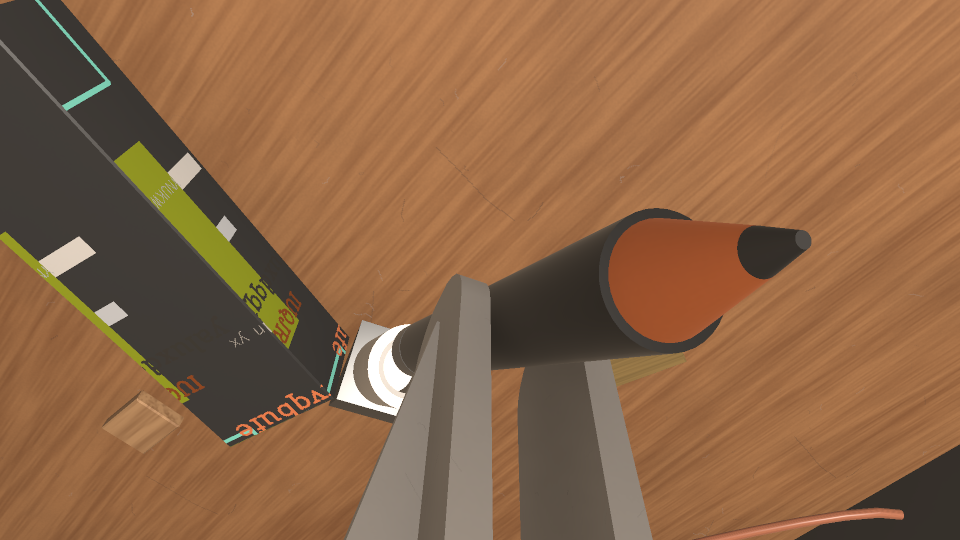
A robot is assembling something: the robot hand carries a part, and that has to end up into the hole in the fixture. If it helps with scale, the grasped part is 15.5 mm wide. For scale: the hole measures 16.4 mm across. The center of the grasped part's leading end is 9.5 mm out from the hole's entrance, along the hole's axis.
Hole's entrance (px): [410, 366]
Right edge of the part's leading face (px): [439, 351]
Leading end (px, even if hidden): [417, 350]
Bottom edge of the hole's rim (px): [410, 393]
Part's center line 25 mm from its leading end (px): [436, 345]

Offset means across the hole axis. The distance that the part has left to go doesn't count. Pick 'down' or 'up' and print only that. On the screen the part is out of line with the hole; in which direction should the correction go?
down

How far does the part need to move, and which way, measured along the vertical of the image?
4 mm toward the bottom
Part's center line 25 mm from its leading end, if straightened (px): [435, 345]
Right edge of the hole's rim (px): [436, 366]

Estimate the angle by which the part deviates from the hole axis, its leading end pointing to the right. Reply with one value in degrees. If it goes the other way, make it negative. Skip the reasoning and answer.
-0.5

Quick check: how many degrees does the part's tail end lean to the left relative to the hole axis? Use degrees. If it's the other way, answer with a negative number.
-0.5
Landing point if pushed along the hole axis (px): [411, 352]
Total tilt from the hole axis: 0.6°
